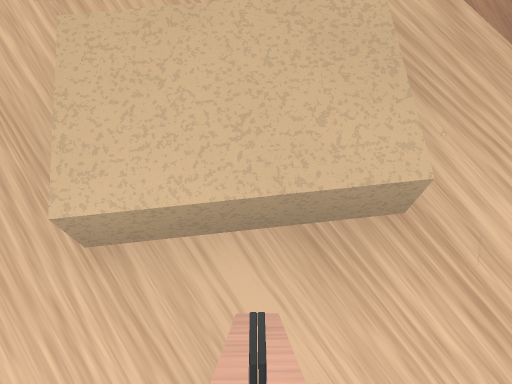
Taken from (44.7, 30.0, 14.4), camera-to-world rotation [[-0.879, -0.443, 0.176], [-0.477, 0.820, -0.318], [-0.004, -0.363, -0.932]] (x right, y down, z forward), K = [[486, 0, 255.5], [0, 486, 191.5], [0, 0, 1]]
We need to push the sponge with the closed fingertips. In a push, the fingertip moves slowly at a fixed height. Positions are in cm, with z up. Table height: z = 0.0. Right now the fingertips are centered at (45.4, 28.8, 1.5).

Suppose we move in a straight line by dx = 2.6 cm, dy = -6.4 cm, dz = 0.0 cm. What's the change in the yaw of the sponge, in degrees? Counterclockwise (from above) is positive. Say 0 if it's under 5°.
21

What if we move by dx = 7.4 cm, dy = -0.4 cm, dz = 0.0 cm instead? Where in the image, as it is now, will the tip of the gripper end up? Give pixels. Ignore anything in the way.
(35, 184)

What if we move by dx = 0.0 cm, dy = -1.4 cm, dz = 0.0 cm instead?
(283, 273)

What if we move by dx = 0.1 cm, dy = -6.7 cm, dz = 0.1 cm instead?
(359, 118)
